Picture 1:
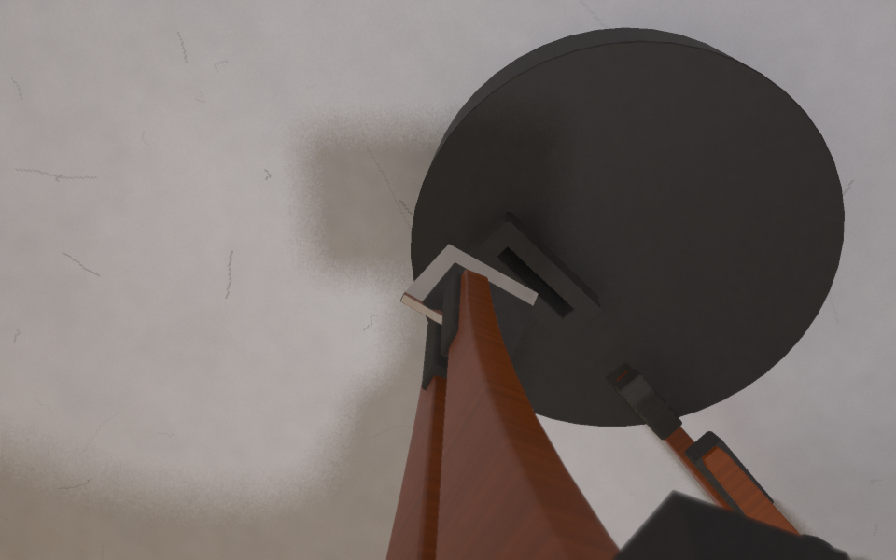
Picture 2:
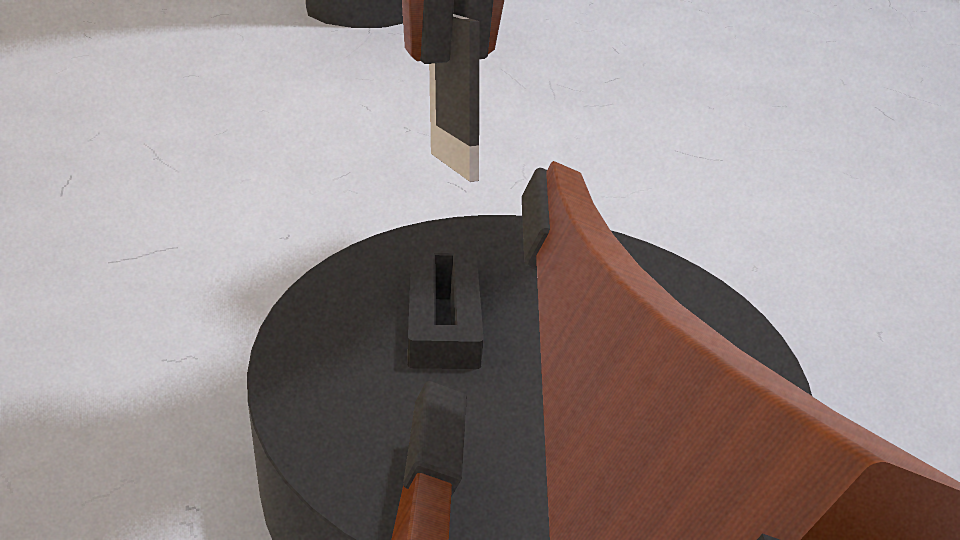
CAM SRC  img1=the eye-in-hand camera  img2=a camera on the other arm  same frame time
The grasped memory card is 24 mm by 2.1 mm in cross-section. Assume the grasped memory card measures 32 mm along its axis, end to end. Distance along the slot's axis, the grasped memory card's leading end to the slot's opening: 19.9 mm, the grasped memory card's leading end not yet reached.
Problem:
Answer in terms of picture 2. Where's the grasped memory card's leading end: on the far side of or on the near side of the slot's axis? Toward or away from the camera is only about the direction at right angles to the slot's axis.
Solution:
far side
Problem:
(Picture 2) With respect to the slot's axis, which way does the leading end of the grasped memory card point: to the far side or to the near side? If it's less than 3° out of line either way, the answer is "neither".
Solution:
near side
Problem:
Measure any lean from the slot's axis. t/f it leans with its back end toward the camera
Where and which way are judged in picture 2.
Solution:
false
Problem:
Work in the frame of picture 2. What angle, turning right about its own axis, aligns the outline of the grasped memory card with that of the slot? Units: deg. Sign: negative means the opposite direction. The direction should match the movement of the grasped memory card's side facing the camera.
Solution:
-19.4
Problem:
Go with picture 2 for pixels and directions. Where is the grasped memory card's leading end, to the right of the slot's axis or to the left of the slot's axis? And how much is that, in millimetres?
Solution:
right, 1 mm
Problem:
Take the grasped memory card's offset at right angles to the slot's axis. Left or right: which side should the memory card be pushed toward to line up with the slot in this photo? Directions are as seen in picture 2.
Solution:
left
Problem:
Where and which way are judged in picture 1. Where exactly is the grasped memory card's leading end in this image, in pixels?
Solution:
(491, 271)
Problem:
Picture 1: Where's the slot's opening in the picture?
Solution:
(536, 283)
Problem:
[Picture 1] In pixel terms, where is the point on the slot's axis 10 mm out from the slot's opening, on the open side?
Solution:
(536, 301)
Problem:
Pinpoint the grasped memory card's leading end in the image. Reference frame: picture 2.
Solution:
(453, 167)
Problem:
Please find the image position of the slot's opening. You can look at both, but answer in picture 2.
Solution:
(444, 286)
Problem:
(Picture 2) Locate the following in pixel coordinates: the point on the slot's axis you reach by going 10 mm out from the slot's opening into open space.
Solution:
(446, 247)
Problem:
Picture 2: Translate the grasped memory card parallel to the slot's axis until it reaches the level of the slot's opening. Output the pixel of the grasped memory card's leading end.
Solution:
(449, 244)
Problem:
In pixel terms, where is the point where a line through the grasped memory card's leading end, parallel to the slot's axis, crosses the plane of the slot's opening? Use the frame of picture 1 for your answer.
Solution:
(494, 238)
